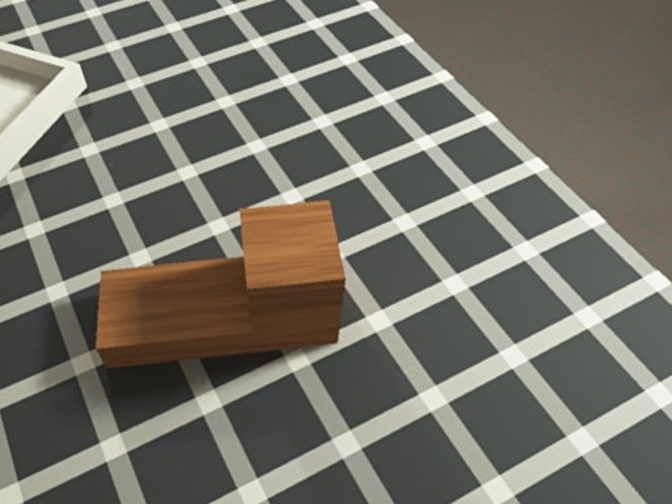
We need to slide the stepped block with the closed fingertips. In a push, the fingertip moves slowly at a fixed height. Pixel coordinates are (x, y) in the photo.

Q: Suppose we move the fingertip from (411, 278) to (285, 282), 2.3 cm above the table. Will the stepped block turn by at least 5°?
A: No.
